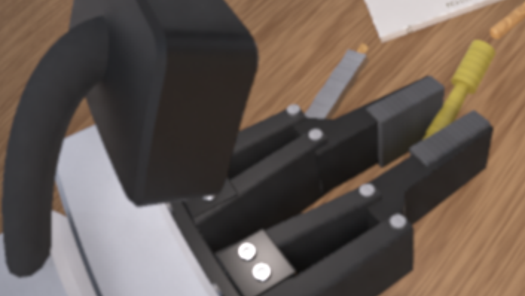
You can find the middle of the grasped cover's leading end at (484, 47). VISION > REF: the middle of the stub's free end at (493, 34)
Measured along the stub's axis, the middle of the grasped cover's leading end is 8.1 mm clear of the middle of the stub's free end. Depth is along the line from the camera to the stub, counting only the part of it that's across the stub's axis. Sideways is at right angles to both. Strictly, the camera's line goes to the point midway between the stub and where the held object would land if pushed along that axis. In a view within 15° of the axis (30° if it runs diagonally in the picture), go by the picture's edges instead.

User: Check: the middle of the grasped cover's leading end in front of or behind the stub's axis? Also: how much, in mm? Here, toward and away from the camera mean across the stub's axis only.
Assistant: 1.5 mm in front

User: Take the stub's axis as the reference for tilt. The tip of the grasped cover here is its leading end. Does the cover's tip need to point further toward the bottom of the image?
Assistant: Yes

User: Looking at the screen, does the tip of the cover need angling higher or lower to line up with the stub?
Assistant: Lower

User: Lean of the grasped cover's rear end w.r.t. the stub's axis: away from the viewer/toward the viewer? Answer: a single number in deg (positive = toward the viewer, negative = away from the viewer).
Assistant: 1
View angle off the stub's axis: 62°
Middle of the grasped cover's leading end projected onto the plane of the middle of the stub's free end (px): (497, 37)
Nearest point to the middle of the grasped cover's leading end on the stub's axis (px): (480, 45)
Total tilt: 20°
